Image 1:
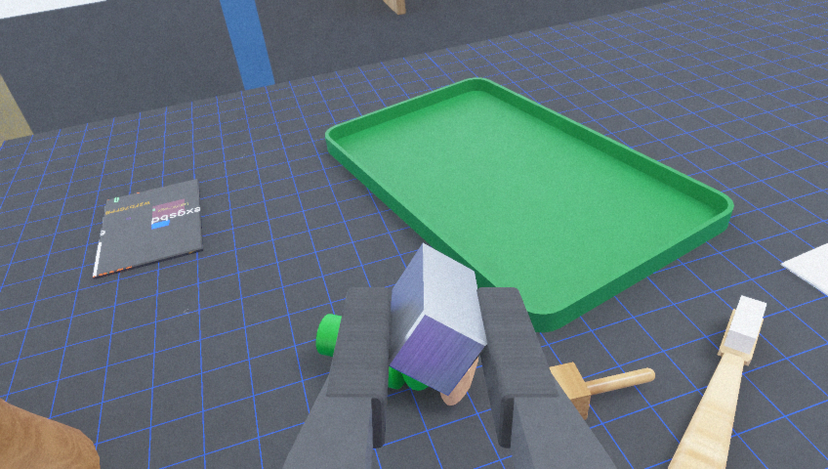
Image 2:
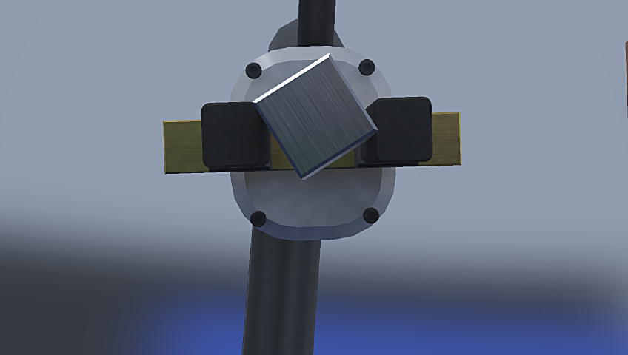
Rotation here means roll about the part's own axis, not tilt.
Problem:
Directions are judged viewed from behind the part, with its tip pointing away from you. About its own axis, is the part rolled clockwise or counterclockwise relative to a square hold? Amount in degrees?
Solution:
31° clockwise

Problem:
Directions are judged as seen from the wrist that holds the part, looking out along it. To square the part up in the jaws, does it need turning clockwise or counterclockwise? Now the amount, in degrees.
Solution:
31° counterclockwise

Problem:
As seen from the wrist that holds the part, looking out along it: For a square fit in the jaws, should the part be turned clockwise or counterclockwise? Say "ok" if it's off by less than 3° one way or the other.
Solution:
Counterclockwise

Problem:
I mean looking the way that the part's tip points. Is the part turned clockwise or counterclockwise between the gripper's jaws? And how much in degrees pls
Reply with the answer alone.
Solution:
31° clockwise
